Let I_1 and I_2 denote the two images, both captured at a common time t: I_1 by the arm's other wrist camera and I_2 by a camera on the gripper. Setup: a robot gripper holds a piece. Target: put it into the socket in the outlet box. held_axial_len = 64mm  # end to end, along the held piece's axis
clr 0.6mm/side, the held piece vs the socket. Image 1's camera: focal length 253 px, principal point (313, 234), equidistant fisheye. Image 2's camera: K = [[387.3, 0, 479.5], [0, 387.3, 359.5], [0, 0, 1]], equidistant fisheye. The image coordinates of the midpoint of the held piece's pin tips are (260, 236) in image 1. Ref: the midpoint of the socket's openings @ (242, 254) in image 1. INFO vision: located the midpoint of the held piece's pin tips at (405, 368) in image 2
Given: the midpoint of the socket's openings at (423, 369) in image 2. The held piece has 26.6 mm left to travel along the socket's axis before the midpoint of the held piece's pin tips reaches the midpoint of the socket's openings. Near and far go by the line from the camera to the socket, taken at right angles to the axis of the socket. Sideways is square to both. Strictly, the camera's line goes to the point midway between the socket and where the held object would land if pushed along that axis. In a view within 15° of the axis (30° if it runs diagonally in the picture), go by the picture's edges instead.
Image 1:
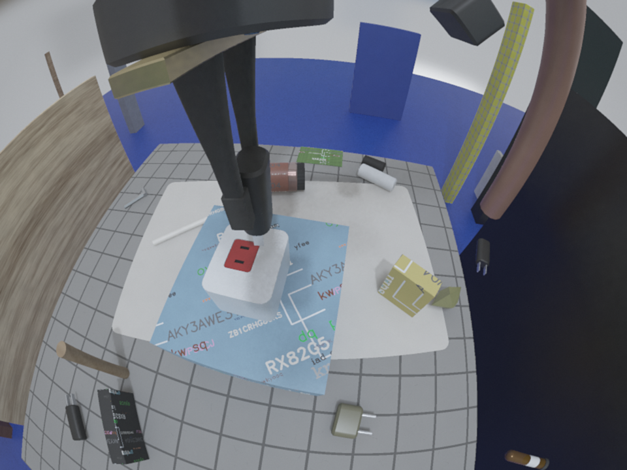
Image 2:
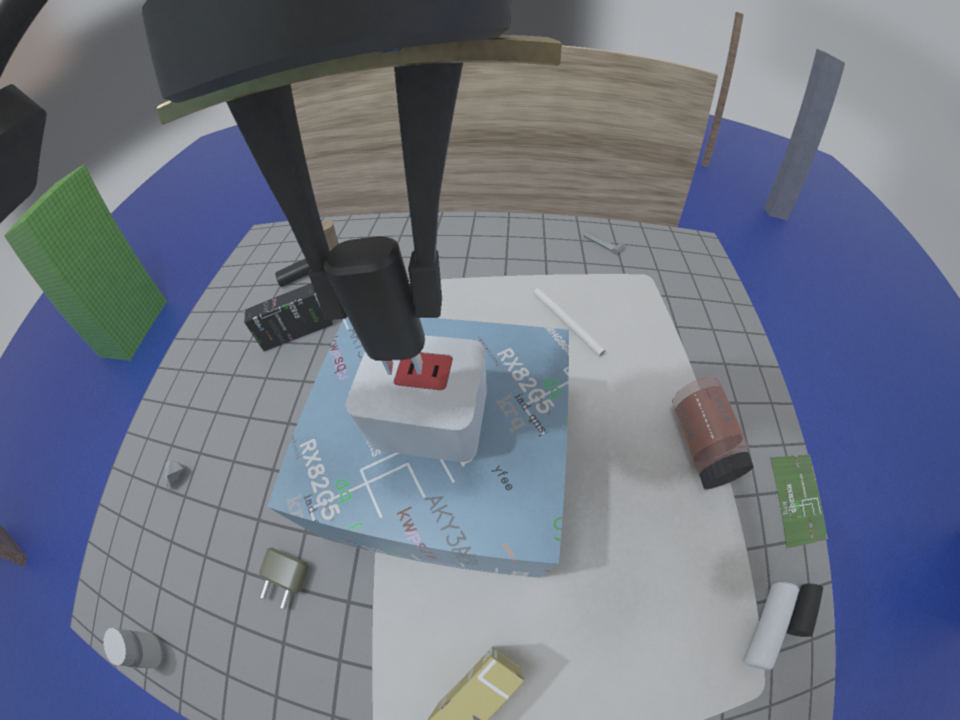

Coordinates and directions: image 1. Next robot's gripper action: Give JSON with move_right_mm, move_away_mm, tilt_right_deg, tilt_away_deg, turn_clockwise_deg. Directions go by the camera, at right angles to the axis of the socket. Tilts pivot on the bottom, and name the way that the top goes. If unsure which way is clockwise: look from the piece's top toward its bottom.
{"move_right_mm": -16.2, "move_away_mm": 8.9, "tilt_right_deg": -1, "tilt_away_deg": 3, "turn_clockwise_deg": 8}

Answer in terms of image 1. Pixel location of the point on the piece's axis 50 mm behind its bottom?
(253, 180)

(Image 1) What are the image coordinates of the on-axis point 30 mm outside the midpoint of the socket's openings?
(233, 229)

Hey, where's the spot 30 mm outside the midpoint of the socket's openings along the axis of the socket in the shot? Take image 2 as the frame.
(413, 330)

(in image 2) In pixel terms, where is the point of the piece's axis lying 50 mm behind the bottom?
(371, 283)

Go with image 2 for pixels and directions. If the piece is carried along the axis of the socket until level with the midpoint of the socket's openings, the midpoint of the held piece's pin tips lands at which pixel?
(416, 401)

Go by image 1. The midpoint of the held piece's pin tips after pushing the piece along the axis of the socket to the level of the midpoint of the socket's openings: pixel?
(265, 258)

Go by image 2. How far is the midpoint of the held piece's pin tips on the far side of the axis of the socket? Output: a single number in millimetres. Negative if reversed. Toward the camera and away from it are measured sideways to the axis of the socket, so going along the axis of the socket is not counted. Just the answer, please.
-16.8

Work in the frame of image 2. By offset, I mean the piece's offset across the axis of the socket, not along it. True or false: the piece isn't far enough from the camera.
True

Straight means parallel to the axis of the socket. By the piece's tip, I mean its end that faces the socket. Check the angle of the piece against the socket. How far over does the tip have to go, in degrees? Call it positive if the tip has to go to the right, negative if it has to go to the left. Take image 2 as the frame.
-3°

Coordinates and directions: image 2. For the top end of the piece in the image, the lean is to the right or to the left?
left
